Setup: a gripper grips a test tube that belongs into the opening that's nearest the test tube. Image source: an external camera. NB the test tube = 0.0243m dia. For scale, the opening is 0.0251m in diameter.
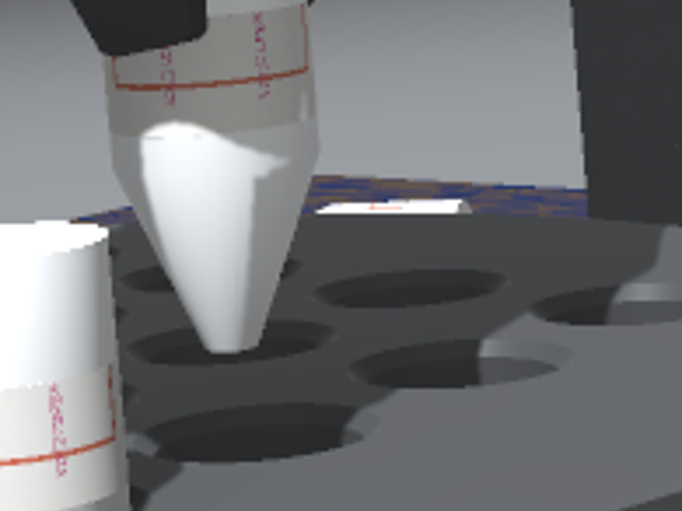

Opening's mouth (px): [257, 431]
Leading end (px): [232, 346]
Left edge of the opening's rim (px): [150, 441]
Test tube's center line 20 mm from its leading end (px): [217, 175]
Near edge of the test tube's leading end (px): [232, 351]
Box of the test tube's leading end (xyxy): [206, 341, 257, 352]
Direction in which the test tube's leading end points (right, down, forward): [0.08, 1.00, 0.01]
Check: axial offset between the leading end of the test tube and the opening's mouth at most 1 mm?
No
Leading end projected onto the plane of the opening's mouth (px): [239, 433]
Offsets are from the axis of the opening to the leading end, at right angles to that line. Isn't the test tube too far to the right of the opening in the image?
No
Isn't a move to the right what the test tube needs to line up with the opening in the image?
Yes
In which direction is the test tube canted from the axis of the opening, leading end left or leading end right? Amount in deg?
0 degrees
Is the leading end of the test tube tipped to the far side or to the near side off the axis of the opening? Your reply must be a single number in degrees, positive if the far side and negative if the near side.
0
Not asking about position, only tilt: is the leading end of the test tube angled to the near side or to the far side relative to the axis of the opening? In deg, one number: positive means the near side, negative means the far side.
0
